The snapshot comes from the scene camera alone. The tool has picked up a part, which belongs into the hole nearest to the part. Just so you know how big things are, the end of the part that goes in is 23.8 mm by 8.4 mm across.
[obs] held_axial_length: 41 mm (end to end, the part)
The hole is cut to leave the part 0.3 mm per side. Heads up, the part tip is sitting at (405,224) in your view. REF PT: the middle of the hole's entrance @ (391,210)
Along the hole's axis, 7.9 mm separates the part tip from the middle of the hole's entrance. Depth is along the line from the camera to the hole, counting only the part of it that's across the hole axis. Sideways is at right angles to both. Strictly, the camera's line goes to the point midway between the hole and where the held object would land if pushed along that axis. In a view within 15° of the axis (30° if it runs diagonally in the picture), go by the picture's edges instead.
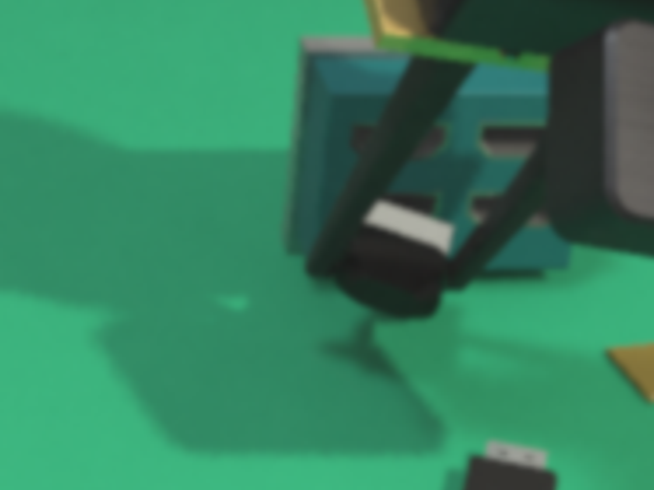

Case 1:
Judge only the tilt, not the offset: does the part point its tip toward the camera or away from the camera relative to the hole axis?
away

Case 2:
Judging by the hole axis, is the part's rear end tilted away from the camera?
no

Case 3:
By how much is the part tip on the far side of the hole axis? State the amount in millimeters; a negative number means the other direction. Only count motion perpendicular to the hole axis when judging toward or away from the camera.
1

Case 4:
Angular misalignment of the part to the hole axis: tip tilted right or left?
right

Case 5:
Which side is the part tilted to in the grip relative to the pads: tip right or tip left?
right

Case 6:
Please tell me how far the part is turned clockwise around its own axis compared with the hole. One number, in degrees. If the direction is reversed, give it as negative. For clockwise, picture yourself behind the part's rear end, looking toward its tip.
11

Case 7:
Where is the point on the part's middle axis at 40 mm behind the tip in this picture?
(384,297)

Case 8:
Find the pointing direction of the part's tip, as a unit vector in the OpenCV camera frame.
[0.27, -0.43, 0.86]

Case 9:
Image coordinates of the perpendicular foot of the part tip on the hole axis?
(397,224)
